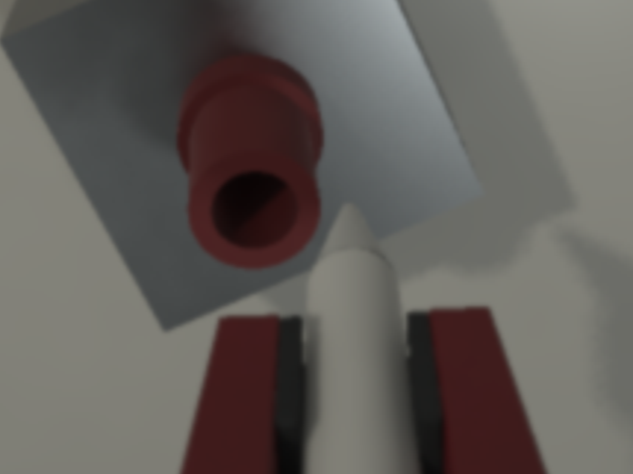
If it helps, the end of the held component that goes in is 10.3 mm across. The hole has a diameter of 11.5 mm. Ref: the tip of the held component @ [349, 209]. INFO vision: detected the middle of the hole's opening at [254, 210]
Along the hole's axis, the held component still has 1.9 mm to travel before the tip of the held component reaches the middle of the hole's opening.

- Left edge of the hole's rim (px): [211, 216]
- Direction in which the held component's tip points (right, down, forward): [0.01, -0.23, 0.97]
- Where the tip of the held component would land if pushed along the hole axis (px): [348, 202]
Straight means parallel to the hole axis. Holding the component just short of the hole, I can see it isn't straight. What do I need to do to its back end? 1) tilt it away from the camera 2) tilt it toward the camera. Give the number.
1
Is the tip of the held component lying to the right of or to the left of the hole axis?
Right
